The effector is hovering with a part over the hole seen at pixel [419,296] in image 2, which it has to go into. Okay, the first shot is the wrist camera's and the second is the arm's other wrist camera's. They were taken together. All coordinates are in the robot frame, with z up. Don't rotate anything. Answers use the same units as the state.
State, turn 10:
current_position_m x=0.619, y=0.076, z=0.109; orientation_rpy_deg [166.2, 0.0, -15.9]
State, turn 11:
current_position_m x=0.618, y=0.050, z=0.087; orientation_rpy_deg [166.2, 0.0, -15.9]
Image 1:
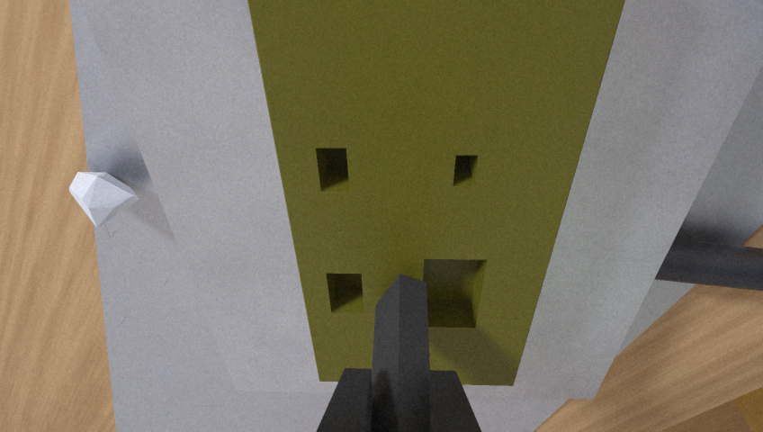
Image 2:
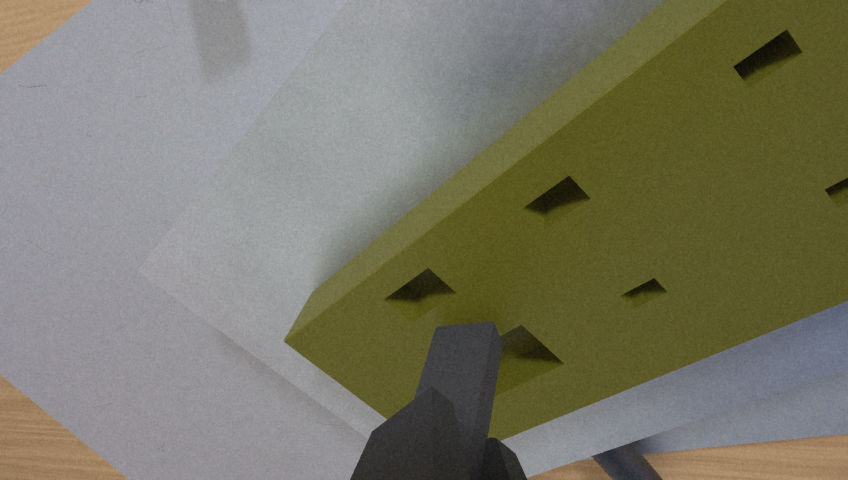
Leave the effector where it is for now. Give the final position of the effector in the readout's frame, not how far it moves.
x=0.618, y=0.050, z=0.087

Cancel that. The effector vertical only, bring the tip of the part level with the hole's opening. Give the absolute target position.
x=0.618, y=0.050, z=0.086
